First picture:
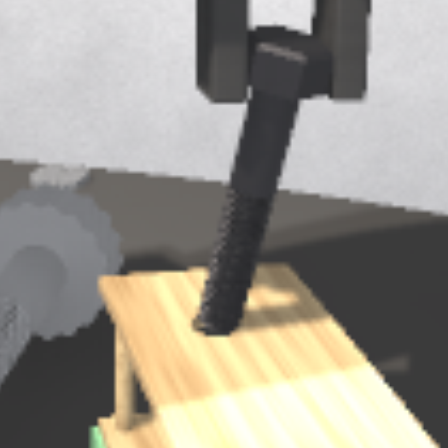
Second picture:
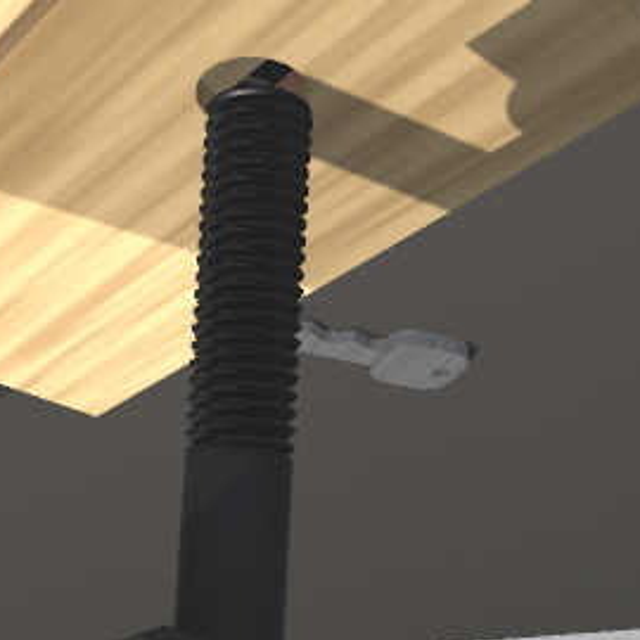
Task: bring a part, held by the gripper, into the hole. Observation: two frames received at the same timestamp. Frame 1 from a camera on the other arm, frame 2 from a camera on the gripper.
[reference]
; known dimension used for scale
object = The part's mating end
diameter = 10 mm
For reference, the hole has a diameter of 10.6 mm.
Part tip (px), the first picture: (218, 320)
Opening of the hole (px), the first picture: (214, 324)
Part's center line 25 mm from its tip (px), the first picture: (244, 220)
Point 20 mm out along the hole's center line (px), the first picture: (220, 238)
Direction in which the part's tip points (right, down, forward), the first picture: [-0.19, 0.71, 0.67]
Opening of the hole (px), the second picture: (253, 95)
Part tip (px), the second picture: (259, 108)
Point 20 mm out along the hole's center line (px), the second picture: (244, 286)
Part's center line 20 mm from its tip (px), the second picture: (247, 318)
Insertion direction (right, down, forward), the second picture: [0.04, -0.94, 0.33]
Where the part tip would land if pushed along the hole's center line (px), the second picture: (260, 99)
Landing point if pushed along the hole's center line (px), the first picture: (218, 324)
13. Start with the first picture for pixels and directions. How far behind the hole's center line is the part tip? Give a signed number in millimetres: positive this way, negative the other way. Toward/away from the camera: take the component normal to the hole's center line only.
0
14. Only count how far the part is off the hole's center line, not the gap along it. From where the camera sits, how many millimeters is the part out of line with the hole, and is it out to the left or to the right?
1 mm, to the right
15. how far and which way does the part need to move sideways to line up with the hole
1 mm left
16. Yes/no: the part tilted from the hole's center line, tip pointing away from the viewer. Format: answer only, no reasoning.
Yes
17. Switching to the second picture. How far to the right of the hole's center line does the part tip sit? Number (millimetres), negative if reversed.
1
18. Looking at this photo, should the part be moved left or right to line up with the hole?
It should be moved left.
